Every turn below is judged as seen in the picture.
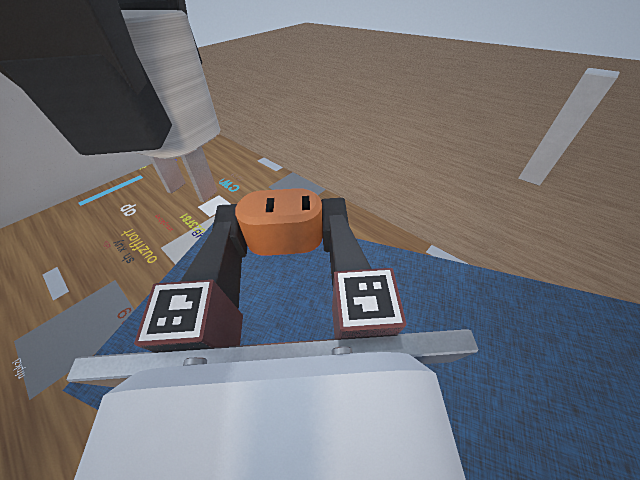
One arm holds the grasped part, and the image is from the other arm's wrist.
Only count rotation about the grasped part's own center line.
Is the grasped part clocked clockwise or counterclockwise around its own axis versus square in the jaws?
clockwise

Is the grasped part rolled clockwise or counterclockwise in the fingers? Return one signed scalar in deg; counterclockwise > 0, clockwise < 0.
-28
